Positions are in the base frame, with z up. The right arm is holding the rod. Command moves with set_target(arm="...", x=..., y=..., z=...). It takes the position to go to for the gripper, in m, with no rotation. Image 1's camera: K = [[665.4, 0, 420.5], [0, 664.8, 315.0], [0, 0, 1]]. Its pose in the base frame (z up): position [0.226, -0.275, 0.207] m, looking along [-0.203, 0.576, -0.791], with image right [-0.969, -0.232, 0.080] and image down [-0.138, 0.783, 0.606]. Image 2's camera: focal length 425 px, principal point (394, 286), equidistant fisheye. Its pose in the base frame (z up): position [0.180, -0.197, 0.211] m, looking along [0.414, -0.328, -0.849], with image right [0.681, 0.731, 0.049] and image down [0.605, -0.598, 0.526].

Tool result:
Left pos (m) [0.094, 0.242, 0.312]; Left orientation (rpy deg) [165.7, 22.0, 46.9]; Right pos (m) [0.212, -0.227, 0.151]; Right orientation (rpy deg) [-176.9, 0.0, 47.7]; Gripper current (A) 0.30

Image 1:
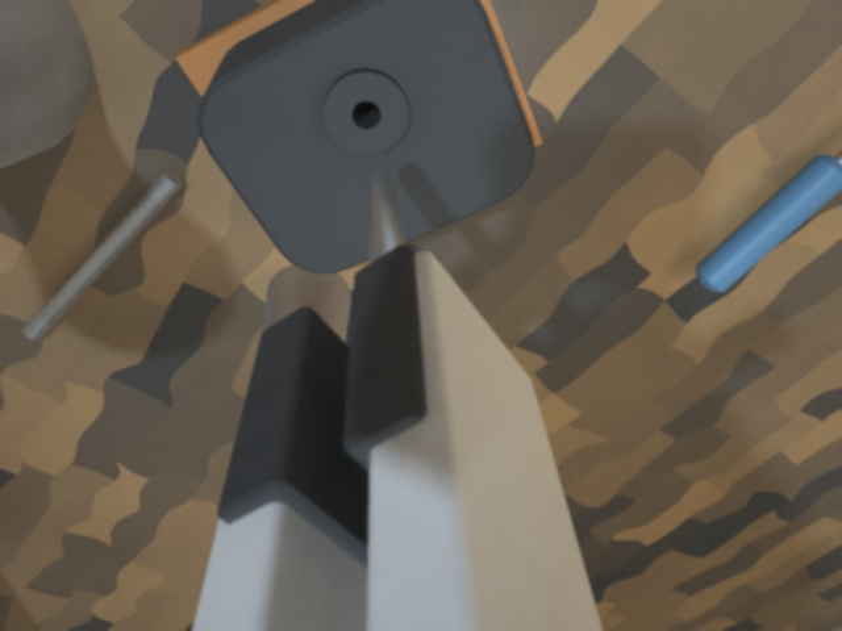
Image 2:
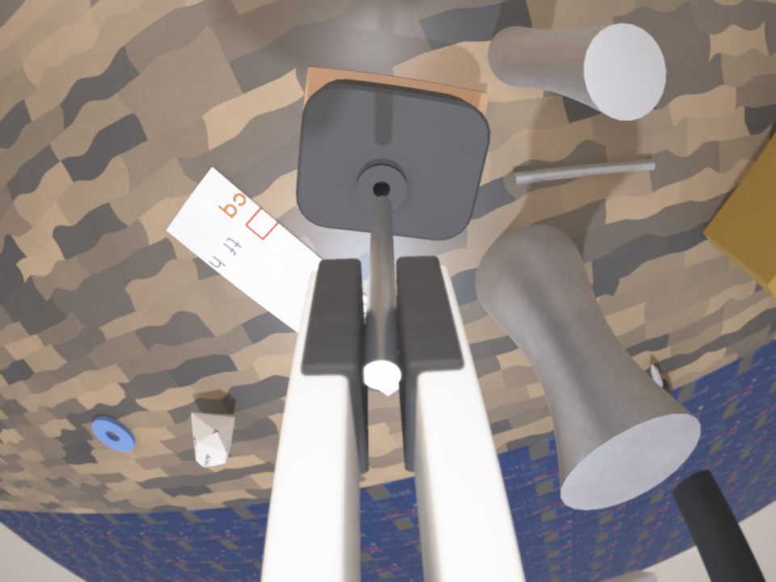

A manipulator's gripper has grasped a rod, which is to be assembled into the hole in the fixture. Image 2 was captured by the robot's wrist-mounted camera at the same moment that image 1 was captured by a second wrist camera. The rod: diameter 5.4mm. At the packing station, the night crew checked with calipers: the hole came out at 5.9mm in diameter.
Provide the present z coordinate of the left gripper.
0.312 m
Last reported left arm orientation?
[165.7, 22.0, 46.9]
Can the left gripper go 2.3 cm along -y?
set_target(arm="left", x=0.094, y=0.219, z=0.312)
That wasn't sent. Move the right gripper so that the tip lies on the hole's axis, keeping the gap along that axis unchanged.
set_target(arm="right", x=0.214, y=-0.228, z=0.151)
